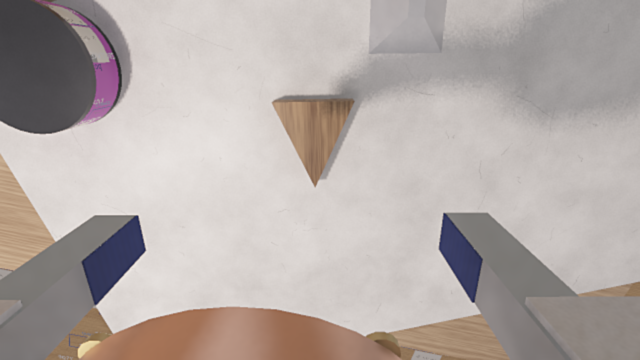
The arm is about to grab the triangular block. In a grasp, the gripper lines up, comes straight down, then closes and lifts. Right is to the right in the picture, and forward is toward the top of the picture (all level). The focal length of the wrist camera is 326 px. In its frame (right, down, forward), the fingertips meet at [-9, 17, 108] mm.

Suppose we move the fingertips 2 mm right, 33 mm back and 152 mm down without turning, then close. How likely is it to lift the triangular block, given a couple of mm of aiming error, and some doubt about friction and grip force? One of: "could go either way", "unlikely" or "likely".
likely

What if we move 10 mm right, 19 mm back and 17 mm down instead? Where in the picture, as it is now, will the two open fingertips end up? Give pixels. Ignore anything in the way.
[197, 253] and [445, 252]

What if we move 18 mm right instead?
[197, 232] and [495, 230]
